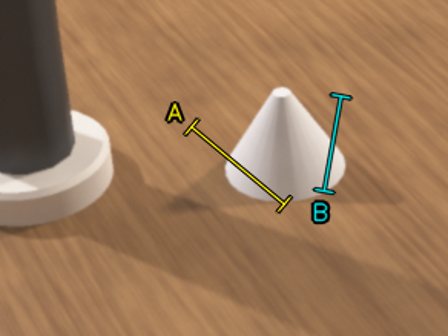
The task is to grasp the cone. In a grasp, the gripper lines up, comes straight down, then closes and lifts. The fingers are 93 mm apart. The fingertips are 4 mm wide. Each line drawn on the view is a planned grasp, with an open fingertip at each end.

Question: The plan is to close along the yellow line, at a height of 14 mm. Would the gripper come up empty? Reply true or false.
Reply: true
